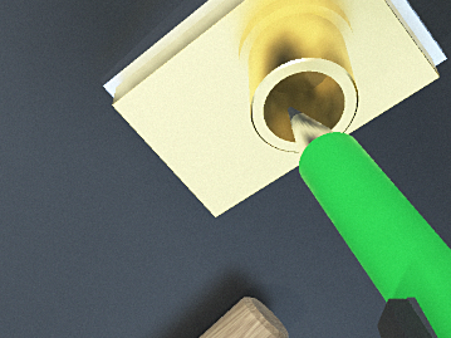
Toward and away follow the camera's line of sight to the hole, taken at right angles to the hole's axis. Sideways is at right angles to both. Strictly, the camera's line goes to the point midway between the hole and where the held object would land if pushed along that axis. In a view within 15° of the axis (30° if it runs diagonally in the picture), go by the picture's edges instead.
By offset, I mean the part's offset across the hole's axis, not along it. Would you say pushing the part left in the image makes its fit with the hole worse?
Yes
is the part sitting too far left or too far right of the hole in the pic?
too far left
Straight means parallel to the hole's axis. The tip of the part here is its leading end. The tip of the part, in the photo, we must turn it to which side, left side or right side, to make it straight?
right
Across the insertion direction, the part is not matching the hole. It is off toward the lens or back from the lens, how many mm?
Toward the lens, 1.0 mm.
